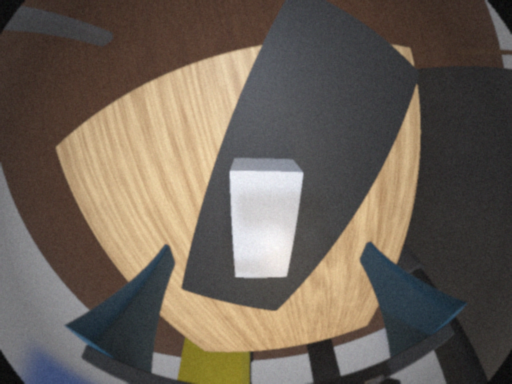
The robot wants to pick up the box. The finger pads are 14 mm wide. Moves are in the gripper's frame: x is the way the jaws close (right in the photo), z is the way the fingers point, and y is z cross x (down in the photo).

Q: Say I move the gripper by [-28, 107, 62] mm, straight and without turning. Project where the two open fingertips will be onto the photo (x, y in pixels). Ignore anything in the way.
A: [191, 283] and [278, 286]

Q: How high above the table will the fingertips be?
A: 79 mm

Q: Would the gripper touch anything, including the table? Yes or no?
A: No
